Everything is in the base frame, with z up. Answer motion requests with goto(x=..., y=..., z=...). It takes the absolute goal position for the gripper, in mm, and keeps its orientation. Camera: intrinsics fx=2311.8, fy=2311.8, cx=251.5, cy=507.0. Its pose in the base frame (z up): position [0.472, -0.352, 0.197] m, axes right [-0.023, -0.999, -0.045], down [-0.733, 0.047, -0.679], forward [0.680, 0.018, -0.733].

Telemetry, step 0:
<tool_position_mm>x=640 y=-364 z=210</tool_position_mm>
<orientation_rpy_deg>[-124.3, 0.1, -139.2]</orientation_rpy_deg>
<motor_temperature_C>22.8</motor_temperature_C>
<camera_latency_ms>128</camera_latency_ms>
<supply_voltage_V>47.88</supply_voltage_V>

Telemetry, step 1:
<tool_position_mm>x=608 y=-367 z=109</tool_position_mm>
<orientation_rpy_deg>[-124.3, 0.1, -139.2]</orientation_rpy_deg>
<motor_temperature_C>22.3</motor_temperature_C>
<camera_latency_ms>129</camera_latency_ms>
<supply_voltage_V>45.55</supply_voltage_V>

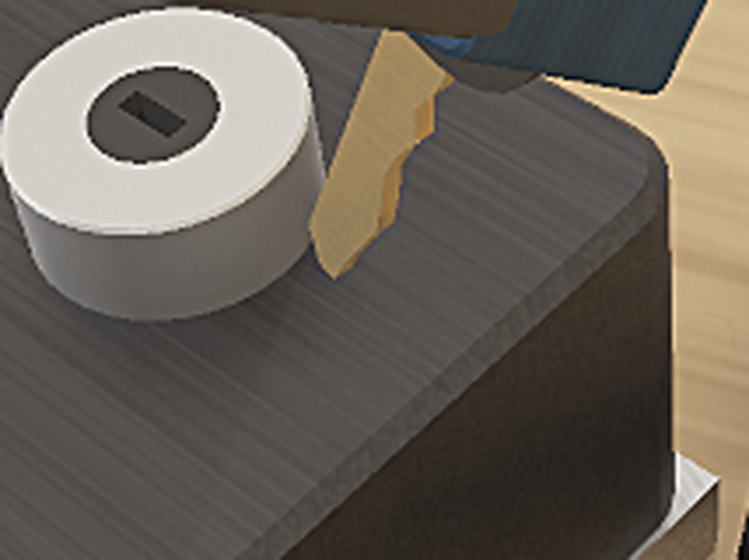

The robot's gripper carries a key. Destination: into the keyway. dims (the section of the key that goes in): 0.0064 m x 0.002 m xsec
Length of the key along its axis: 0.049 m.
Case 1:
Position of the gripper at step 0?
x=640 y=-364 z=210
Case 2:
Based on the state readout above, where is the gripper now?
x=608 y=-367 z=109
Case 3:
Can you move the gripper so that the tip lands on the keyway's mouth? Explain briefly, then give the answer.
Now at x=608 y=-367 z=109
Move by x=23 y=15 z=-2
x: 608 + 23 = 631
y: -367 + 15 = -352
z: 109 - 2 = 107
Answer: goto(x=631, y=-352, z=107)
